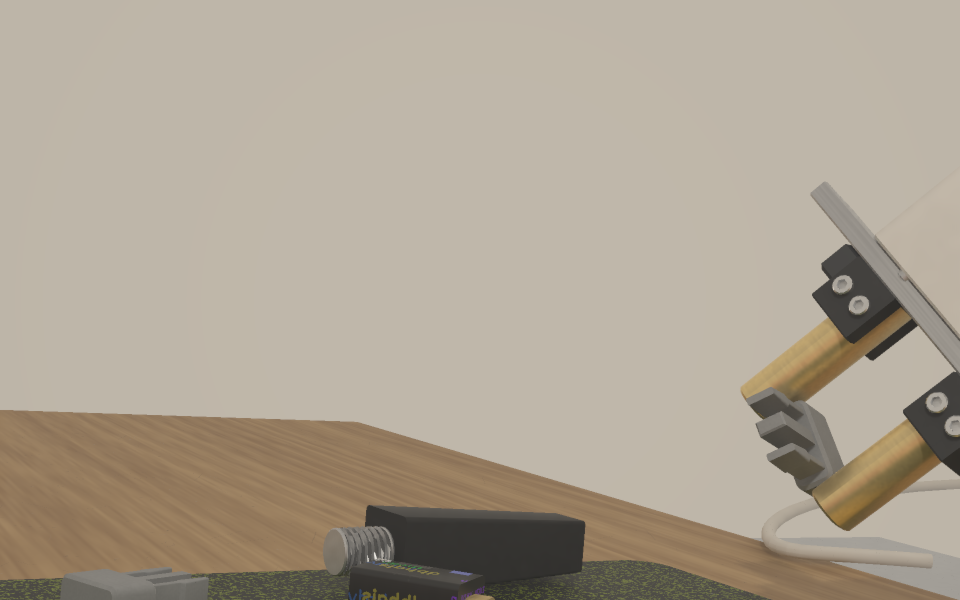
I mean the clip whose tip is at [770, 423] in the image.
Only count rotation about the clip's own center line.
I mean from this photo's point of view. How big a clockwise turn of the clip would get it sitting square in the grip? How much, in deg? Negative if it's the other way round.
-14
